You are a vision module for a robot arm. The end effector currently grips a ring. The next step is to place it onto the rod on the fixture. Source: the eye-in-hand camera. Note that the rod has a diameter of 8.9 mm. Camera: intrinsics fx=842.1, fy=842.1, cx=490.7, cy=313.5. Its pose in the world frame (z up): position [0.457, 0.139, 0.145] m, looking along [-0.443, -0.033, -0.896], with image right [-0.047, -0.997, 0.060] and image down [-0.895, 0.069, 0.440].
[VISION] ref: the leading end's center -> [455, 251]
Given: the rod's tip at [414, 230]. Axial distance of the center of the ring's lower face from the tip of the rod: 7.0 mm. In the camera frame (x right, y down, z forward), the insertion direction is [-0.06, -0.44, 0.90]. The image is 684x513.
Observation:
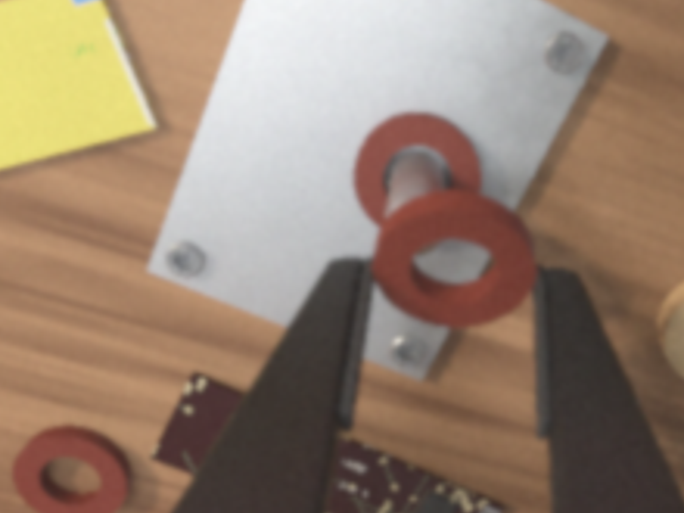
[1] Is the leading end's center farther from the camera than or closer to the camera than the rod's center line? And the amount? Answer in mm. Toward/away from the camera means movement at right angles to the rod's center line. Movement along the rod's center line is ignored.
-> 0.3 mm farther

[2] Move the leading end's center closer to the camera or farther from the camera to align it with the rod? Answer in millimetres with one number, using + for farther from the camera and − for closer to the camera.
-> -0.3

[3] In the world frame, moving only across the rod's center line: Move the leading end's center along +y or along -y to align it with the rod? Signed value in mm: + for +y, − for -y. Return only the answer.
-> 5.6

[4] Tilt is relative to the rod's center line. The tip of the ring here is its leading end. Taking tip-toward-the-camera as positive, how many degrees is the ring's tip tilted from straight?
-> 21 degrees

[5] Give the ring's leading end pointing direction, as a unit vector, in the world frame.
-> [0.35, -0.09, -0.93]

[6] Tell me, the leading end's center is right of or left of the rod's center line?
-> Right

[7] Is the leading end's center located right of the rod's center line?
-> Yes

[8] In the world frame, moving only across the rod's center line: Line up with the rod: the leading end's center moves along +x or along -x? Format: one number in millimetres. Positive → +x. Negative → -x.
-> 0.8

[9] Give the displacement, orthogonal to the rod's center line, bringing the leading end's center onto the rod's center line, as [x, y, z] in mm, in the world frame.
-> [0.8, 5.6, 0.0]
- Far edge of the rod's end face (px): [414, 251]
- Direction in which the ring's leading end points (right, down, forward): [0.01, -0.73, 0.68]
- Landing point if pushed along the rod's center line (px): [454, 233]
